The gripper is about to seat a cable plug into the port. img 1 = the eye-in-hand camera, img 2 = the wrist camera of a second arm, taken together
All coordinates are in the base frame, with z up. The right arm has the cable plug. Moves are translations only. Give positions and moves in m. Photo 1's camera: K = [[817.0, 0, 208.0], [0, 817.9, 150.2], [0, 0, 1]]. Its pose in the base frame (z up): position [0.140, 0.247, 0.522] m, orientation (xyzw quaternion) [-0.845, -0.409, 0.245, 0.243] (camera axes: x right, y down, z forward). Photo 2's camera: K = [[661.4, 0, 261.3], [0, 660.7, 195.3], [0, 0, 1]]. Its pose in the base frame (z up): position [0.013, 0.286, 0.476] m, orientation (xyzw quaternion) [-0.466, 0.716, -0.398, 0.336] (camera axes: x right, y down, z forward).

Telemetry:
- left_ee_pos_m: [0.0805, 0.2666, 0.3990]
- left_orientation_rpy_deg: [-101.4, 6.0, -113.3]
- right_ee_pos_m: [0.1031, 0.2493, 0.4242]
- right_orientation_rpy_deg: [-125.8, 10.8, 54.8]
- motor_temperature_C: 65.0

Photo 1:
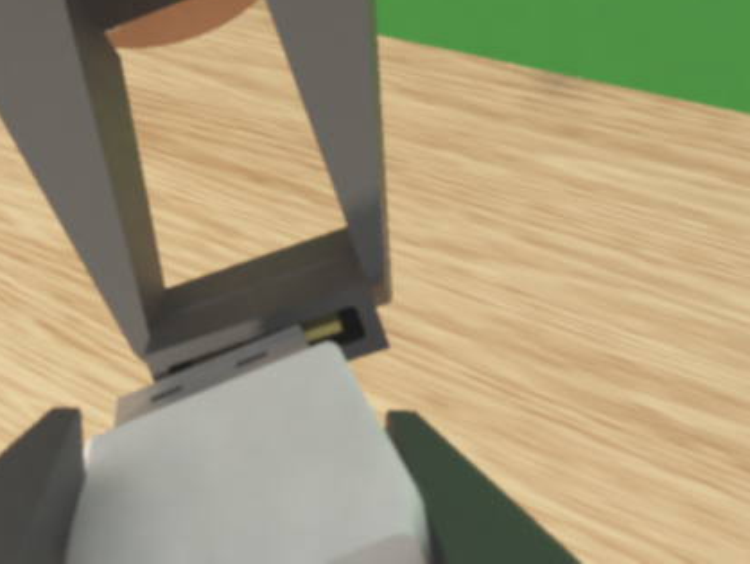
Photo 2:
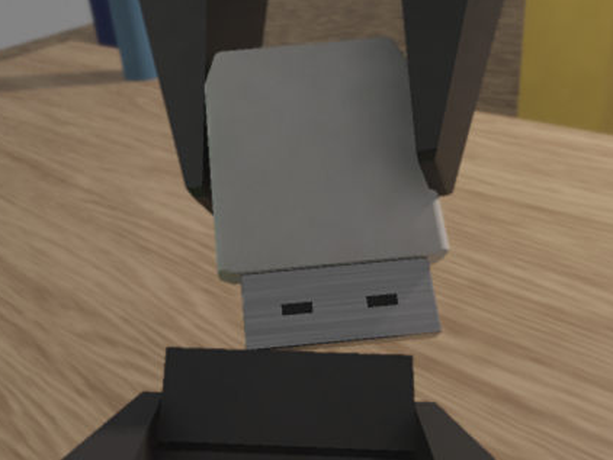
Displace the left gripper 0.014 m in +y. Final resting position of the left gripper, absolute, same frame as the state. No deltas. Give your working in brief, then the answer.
Now at [0.0805, 0.2666, 0.3990]
Move by [0.0000, 0.0140, 0.0000]
x: 0.0805 + 0.0000 = 0.0805
y: 0.2666 + 0.0140 = 0.2806
z: 0.3990 + 0.0000 = 0.3990
So: [0.0805, 0.2806, 0.3990]
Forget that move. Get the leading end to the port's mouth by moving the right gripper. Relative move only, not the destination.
[0.0019, 0.0083, -0.0005]
